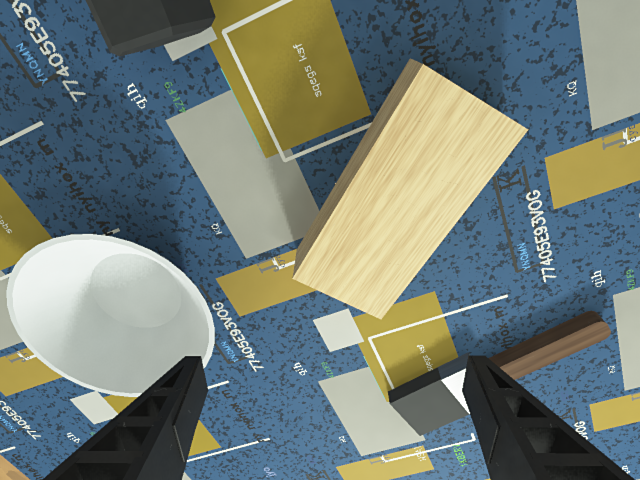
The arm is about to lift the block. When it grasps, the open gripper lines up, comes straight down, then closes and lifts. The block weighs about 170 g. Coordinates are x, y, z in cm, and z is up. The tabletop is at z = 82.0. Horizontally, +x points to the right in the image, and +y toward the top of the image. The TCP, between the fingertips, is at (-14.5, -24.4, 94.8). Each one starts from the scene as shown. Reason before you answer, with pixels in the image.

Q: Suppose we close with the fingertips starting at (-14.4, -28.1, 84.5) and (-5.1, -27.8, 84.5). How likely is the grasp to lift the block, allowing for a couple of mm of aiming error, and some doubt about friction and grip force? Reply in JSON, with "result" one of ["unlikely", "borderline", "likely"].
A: Open fingertips: (332, 291) and (484, 290)
Their height above the table: 2.5 cm
Way in: a finger hits the block at (332, 288).
Answer: {"result": "unlikely"}

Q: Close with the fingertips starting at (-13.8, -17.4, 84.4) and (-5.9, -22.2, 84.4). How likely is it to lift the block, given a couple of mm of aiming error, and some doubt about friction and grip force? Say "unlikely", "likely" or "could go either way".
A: Open fingertips: (348, 114) and (489, 205)
Their height above the table: 2.4 cm
Way in: clear.
The fingers overlap it by 1.1 cm from their tips.
Width at the pads: 6.1 cm
Once gripped, the pads press on it head-on.
Weight: about 170 g
Center of mass: (394, 199), 2.6 cm horizontally from the middle of where it's gripped
The pads can hold that.
Answer: likely

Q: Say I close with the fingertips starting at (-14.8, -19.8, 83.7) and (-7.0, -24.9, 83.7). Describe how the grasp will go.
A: Open fingertips: (328, 157) and (457, 241)
Their height above the table: 1.7 cm
Way in: clear.
The fingers overlap it by 1.7 cm from their tips.
Width at the pads: 6.1 cm
Once gripped, the pads press on it about 5° from head-on.
Weight: about 170 g
Center of mass: (394, 199), 0.1 cm horizontally from the middle of where it's gripped
The pads can hold that.
Answer: It's held firmly, and lifts cleanly.

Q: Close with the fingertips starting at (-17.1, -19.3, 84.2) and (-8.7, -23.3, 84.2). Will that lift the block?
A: Open fingertips: (284, 150) and (434, 219)
Their height above the table: 2.2 cm
Way in: a finger hits the block at (448, 217).
Answer: No.

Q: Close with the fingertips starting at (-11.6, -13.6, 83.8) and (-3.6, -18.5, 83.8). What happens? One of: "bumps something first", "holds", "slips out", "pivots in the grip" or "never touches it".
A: Open fingertips: (398, 29) and (543, 134)
Their height above the table: 1.8 cm
Way in: clear.
The fingers overlap it by 1.7 cm from their tips.
Width at the pads: 6.0 cm
Once gripped, the pads press on it head-on.
Weight: about 170 g
Center of mass: (394, 199), 6.5 cm horizontally from the middle of where it's gripped
The pads can hold that.
Answer: holds
